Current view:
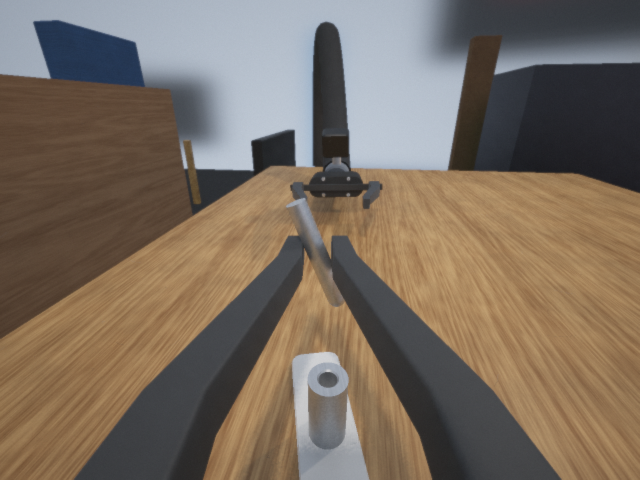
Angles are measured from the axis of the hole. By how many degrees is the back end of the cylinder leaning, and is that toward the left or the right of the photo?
21.7°, toward the left.
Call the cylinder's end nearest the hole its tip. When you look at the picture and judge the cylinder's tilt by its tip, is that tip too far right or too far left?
The tip is too far right.
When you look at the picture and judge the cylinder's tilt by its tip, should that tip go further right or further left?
The tip should go further left.
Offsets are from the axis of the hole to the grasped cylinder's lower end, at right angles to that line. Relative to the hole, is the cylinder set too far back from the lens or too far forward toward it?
Too far back from the lens, 2.5 mm.
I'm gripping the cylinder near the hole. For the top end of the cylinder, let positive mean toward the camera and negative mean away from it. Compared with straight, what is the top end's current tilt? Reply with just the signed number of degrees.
-1.6
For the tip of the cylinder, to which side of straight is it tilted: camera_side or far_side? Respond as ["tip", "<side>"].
["tip", "camera_side"]
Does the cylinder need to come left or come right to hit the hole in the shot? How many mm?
Left, 4.1 mm
